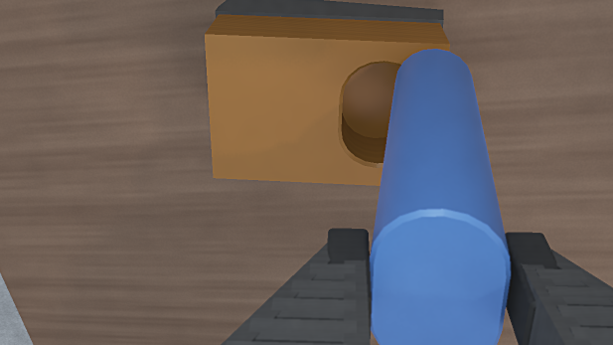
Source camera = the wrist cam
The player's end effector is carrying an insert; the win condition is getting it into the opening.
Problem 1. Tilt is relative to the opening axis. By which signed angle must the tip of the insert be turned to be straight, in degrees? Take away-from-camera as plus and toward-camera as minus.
-4°

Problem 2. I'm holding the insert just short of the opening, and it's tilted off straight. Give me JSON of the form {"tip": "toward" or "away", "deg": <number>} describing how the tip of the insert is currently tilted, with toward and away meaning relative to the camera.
{"tip": "away", "deg": 4}

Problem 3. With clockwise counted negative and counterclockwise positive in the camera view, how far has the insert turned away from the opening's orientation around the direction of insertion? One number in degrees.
+2°

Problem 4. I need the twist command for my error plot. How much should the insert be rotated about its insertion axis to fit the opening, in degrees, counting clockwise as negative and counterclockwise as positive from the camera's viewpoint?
-2°

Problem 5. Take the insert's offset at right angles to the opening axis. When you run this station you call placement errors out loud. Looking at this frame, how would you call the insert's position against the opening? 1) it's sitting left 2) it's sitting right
2

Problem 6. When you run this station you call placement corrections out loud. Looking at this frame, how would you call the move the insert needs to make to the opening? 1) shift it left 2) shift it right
1

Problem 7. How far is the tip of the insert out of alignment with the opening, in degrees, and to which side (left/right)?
7 degrees, right

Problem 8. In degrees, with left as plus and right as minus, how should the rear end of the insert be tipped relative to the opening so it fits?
-7°

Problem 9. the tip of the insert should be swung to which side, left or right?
left

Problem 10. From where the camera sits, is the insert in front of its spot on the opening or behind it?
in front
